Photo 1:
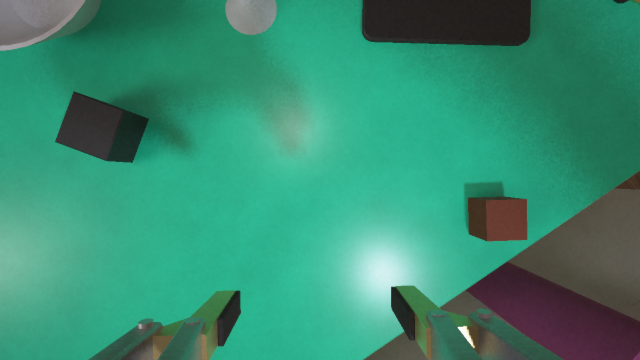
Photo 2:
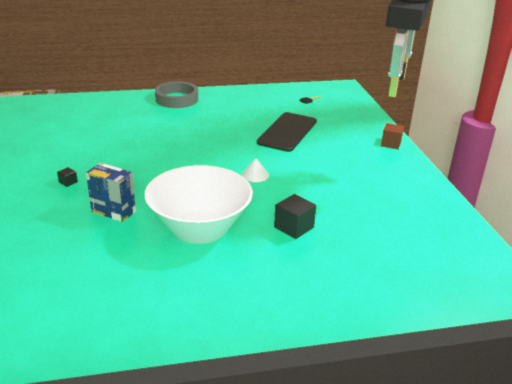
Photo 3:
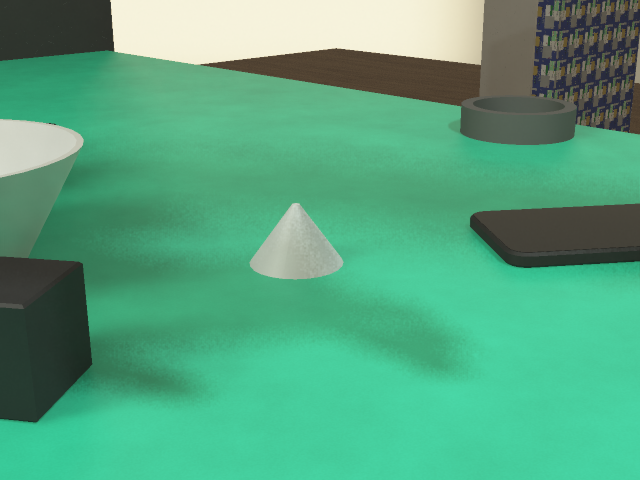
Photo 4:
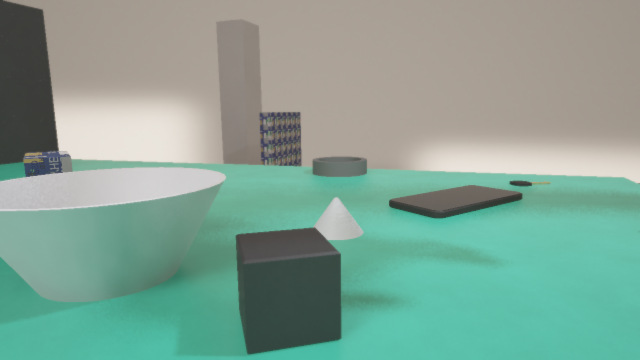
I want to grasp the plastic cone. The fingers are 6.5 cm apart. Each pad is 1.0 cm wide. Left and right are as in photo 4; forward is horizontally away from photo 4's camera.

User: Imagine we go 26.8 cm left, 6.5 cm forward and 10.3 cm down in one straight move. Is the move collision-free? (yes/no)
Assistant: yes
